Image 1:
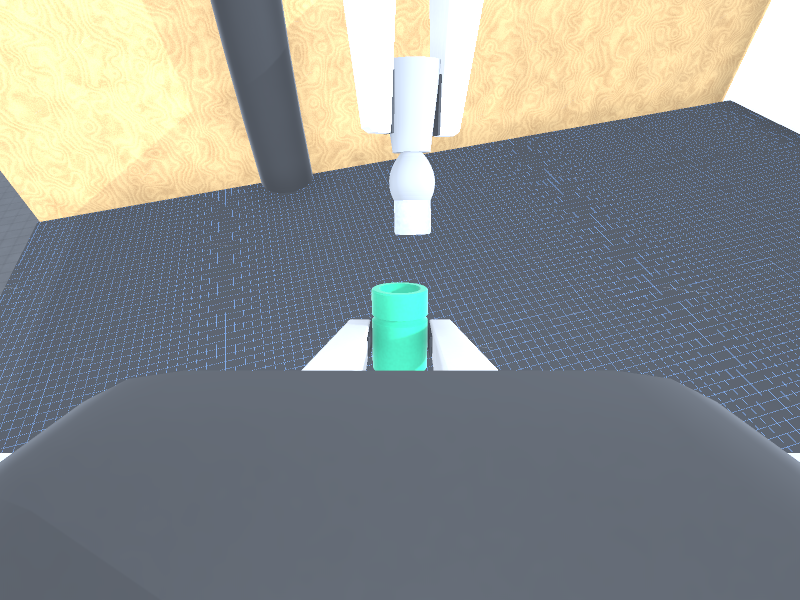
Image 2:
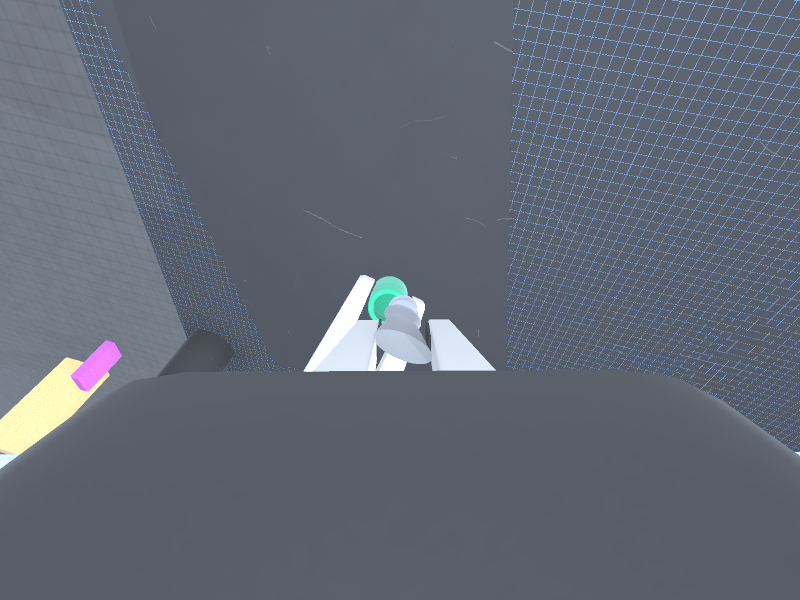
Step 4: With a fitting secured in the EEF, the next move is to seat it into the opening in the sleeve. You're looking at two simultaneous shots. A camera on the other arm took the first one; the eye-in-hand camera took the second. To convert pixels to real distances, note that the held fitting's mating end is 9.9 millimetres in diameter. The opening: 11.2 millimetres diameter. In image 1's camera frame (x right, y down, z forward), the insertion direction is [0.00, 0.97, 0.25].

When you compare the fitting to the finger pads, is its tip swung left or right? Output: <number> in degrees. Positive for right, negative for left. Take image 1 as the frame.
0
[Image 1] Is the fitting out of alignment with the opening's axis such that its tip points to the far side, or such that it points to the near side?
Near side
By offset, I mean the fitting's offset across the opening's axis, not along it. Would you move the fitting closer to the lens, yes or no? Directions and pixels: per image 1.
Yes
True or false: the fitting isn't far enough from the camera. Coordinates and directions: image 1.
False
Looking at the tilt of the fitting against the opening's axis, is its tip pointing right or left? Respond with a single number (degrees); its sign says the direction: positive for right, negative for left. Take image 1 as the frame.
1
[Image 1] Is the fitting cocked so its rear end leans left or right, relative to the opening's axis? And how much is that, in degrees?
Left, 1 degree
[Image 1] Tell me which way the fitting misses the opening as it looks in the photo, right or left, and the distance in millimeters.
Right, 3 millimeters
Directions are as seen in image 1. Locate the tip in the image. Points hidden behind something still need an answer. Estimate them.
[412, 233]
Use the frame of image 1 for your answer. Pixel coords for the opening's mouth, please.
[399, 288]
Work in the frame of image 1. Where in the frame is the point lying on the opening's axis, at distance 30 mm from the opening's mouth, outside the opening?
[399, 171]
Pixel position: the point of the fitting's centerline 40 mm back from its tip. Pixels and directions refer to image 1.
[410, 74]
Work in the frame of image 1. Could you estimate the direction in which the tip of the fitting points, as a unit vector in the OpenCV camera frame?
[0.02, 0.98, 0.20]
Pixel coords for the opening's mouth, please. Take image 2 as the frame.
[387, 308]
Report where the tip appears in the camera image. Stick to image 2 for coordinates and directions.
[402, 308]
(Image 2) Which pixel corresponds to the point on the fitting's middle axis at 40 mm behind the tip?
[403, 343]
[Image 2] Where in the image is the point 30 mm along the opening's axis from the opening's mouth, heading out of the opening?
[384, 334]
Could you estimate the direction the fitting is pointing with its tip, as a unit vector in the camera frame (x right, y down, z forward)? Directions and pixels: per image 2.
[0.00, -0.20, 0.98]
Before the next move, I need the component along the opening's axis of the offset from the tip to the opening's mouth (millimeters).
14 mm
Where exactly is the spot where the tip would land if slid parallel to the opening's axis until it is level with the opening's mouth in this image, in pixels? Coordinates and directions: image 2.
[402, 298]
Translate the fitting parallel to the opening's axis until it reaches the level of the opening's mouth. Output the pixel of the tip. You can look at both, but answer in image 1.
[412, 283]
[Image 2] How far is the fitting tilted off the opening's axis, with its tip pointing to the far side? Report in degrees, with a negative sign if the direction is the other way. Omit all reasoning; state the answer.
3
